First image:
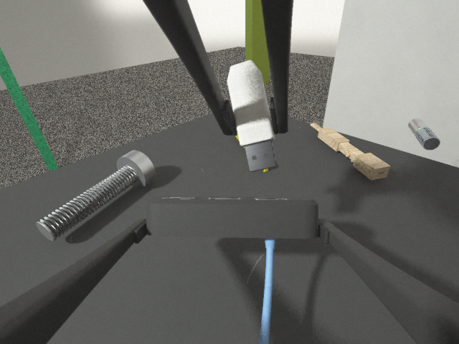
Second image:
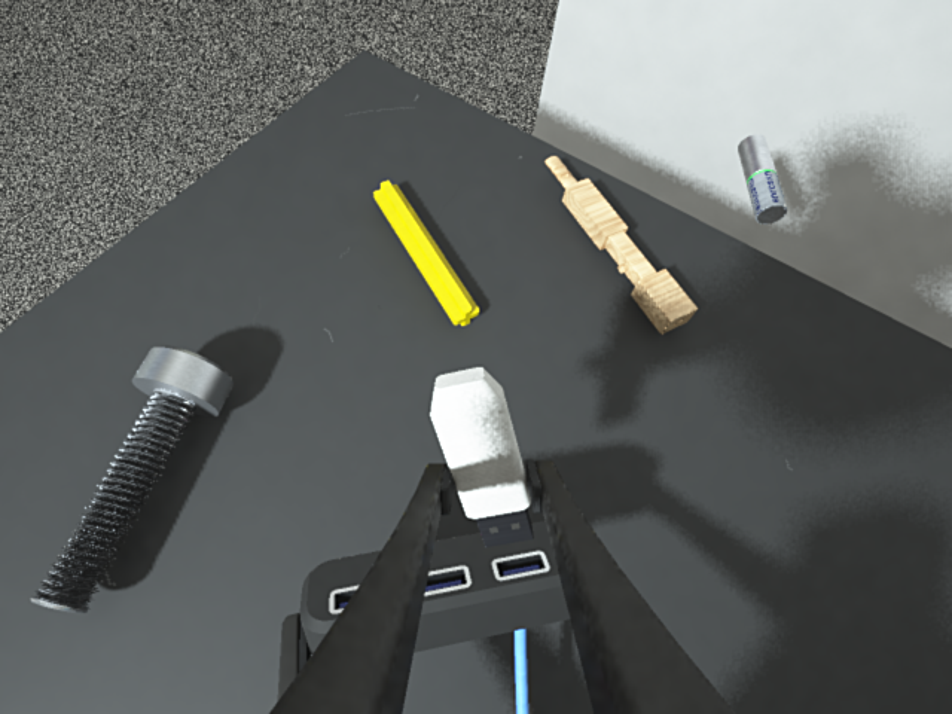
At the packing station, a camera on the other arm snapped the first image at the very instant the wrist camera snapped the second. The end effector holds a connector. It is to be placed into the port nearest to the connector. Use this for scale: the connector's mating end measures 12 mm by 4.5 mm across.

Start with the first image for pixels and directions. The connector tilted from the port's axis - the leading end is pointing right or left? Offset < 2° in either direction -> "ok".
right
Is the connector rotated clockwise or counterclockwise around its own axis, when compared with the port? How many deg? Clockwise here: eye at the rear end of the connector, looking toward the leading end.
12° clockwise
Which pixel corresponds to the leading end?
(263, 169)
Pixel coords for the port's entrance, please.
(270, 199)
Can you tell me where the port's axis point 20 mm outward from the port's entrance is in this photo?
(270, 154)
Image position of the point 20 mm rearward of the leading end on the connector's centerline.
(254, 125)
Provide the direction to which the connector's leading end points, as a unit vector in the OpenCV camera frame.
[0.20, 0.98, -0.03]
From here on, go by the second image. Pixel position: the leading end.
(509, 536)
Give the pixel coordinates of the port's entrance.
(520, 565)
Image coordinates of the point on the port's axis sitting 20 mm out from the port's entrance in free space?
(520, 508)
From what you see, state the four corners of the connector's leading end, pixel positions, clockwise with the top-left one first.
(485, 533), (532, 525), (534, 539), (485, 548)
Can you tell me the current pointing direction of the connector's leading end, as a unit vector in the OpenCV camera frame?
[0.24, 0.83, 0.50]
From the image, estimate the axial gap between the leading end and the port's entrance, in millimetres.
13.2
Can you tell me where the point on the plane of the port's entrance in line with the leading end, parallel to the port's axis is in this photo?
(509, 573)
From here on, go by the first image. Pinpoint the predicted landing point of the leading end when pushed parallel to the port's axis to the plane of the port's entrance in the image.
(263, 199)
